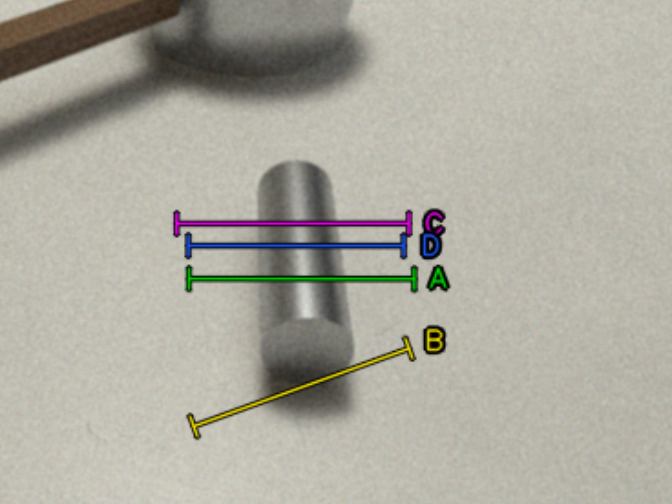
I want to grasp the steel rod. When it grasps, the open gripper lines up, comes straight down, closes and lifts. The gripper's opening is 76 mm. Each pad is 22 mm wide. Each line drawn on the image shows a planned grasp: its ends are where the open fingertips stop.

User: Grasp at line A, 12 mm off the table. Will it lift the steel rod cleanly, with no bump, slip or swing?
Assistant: Yes
